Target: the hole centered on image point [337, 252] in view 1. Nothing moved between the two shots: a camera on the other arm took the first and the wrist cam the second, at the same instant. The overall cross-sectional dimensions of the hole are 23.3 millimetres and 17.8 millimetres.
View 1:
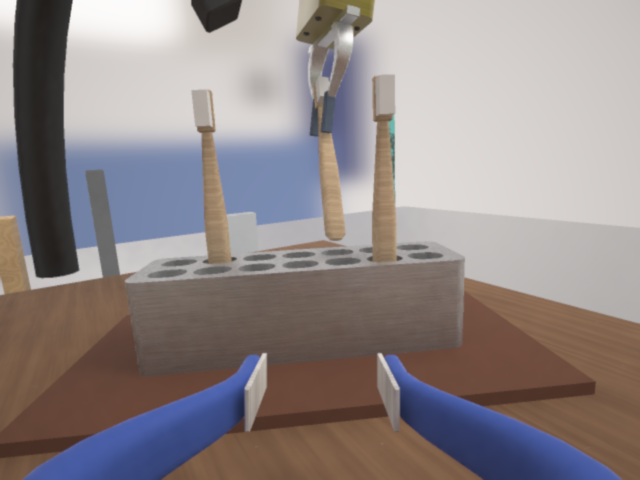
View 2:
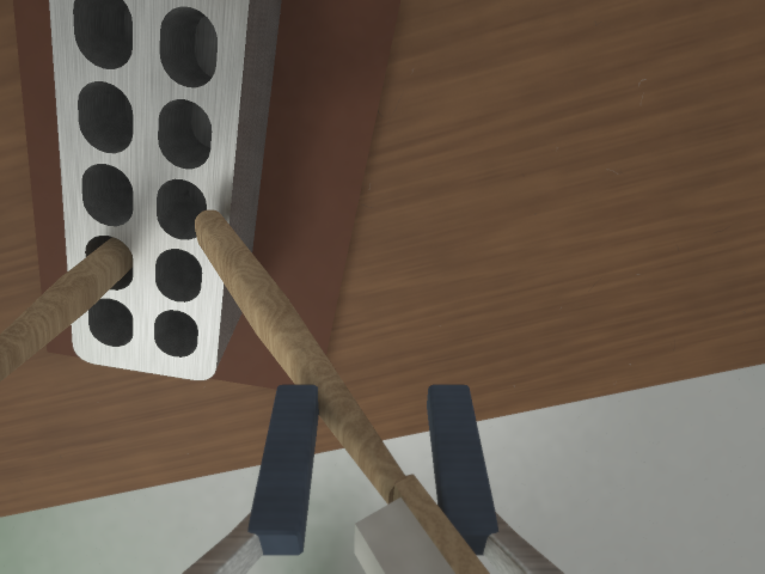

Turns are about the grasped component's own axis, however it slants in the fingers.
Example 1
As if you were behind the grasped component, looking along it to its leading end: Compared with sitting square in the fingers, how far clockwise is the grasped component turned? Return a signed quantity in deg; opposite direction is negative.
2.3
